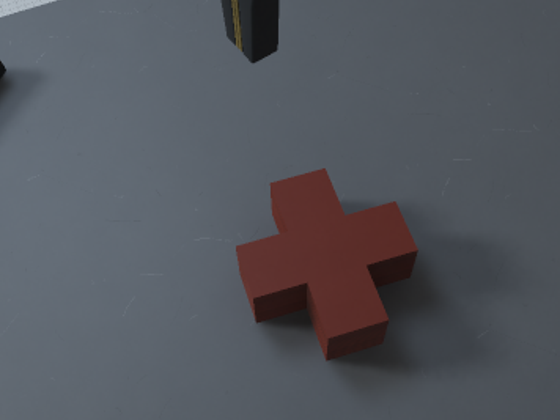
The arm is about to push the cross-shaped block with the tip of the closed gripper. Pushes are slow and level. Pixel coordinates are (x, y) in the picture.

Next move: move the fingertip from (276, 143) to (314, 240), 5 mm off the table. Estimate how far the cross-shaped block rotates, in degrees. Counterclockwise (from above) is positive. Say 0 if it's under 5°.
0
